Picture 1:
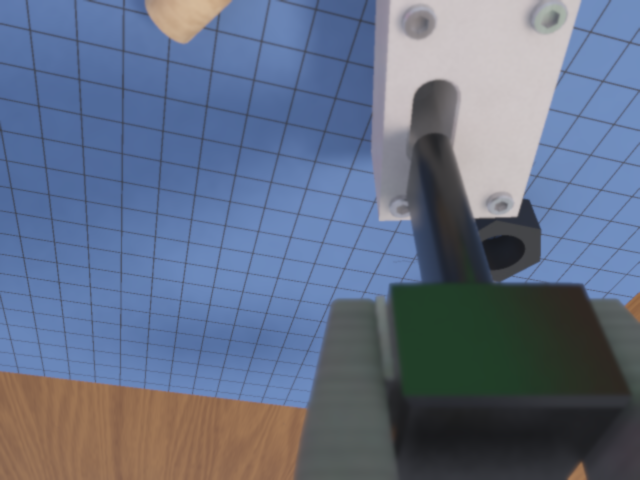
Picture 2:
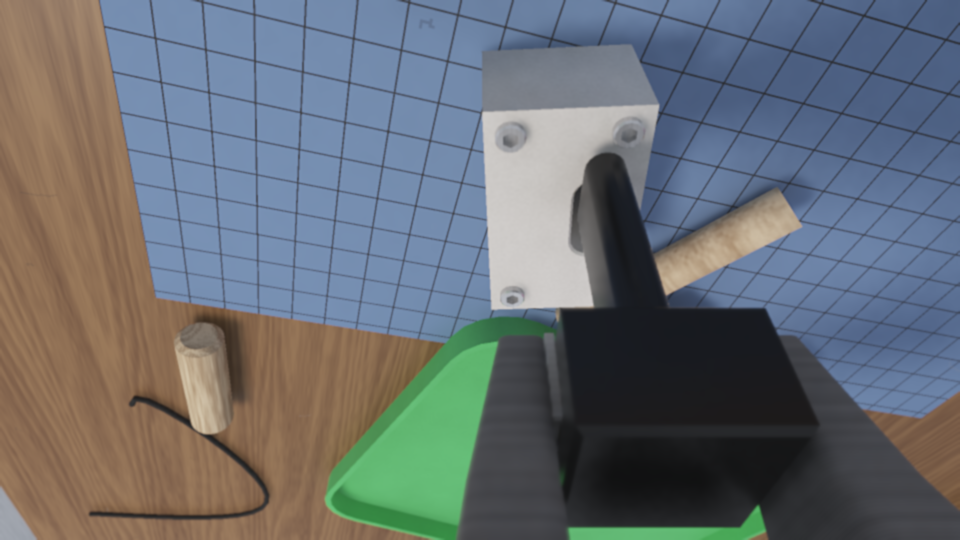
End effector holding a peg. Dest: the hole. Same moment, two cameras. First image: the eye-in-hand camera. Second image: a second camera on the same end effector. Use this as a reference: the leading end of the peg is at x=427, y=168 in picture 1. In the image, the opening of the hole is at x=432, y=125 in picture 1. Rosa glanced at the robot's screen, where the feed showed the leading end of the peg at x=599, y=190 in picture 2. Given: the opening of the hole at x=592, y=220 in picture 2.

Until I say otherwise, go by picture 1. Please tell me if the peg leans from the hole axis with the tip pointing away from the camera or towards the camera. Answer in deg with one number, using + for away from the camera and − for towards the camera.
1
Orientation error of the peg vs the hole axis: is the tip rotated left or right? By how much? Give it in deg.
0 deg
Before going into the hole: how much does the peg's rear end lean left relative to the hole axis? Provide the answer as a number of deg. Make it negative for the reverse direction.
0
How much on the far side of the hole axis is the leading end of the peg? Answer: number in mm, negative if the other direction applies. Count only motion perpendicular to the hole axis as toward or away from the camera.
9.6
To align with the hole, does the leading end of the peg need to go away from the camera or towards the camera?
towards
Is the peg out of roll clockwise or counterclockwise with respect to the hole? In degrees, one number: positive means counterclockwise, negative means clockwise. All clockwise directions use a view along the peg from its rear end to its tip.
-3
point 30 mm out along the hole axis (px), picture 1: x=456, y=221
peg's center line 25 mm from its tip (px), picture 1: x=445, y=246
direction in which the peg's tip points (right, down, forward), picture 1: [0.00, -0.70, 0.71]
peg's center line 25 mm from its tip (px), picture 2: x=619, y=271
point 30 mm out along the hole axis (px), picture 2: x=614, y=317
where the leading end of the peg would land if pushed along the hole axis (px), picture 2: x=598, y=184
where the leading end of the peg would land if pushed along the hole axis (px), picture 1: x=426, y=162
